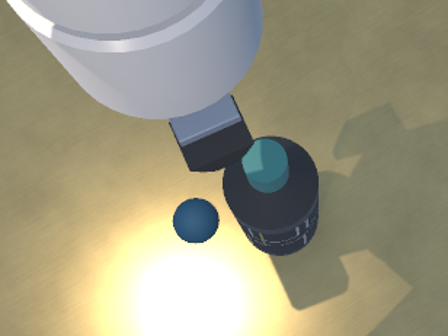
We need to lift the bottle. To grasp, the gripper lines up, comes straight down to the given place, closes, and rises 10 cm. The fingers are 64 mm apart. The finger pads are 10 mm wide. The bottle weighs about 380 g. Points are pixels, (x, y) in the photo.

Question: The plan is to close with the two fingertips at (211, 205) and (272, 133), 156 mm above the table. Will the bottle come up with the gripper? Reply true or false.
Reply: false
